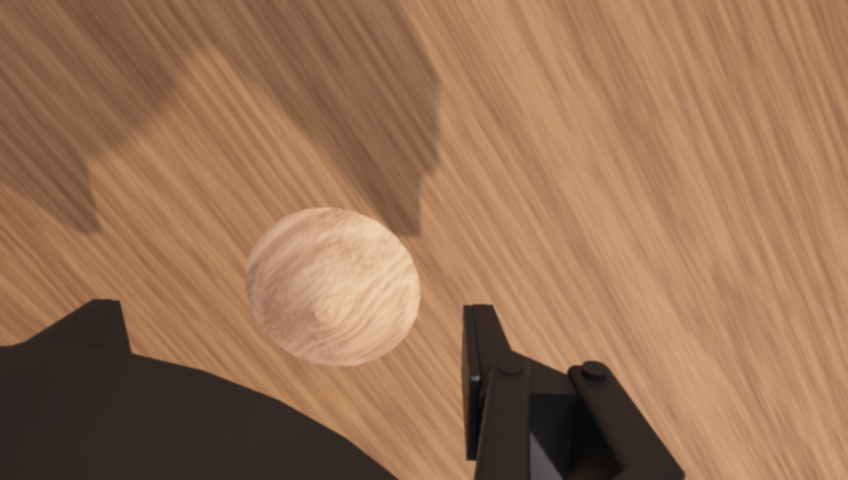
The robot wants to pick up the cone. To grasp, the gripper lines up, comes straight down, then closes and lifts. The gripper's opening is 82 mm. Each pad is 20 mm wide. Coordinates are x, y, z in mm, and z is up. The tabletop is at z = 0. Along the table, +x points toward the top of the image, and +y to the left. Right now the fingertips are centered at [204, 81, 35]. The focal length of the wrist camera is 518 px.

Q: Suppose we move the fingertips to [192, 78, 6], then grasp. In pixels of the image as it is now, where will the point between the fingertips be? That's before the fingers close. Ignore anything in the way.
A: [332, 325]

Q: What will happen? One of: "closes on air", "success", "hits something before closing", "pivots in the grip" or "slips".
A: slips
